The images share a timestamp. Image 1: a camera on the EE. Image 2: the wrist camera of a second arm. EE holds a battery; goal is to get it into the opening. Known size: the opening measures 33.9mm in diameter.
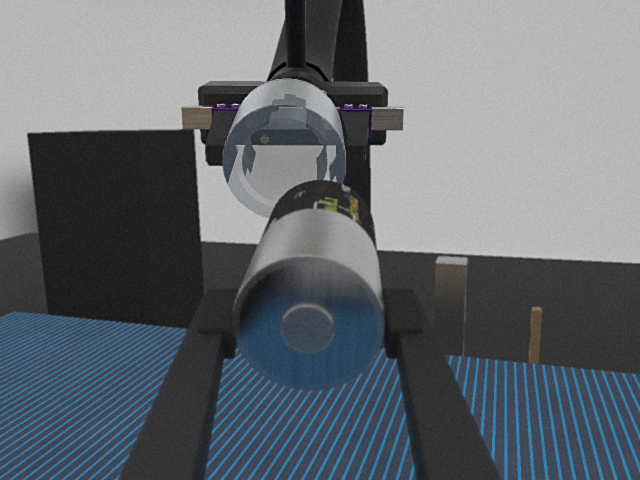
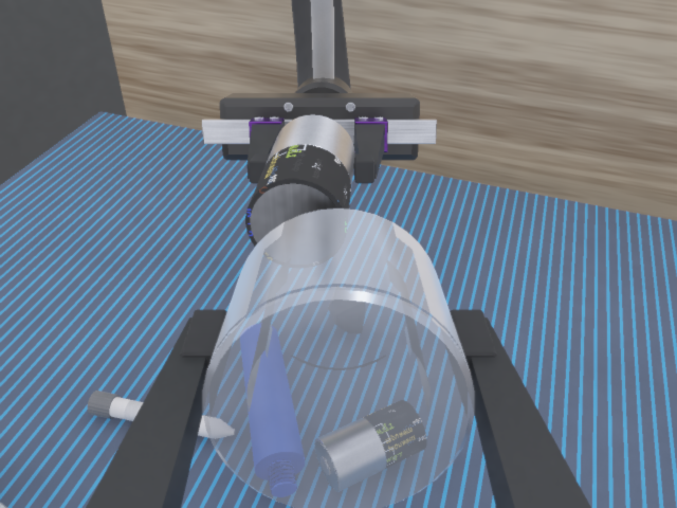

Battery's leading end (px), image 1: [321, 230]
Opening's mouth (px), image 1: [284, 165]
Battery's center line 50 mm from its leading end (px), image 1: [311, 303]
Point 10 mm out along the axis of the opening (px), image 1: [283, 175]
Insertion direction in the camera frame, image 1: [-0.01, -0.48, 0.88]
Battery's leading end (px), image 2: [295, 225]
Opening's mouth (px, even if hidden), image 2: [338, 304]
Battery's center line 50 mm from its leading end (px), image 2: [311, 164]
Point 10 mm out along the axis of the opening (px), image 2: [338, 285]
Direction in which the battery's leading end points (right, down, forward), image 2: [-0.06, 0.52, -0.85]
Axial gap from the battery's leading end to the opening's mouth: 54.5 mm
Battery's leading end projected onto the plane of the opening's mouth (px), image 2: [281, 306]
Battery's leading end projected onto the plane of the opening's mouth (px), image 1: [319, 166]
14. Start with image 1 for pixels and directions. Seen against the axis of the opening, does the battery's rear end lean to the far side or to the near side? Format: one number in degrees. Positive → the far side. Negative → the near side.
-8
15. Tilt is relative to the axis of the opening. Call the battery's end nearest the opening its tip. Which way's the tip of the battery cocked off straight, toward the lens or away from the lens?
Away
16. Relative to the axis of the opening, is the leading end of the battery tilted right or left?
Right
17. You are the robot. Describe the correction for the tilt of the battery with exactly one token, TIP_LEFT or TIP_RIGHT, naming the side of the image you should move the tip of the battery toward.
TIP_LEFT
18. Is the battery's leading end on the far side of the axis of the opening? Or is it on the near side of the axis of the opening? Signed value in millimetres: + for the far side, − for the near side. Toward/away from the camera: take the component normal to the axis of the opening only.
0.0
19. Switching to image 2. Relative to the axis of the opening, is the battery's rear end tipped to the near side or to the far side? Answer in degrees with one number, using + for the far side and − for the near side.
-8
